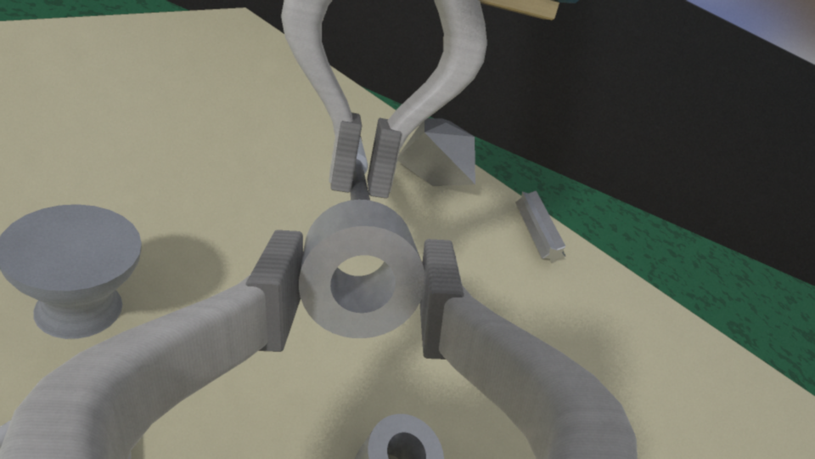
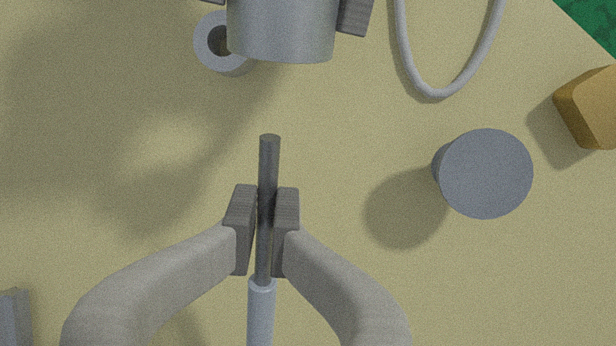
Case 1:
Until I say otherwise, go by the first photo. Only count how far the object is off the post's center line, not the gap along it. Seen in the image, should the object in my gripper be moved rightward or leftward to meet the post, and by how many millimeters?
Rightward, 2.4 mm

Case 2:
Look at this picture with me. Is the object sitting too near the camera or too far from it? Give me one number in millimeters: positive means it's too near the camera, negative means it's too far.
-2.7 mm

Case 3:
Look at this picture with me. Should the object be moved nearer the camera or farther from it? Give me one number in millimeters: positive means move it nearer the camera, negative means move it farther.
+2.7 mm
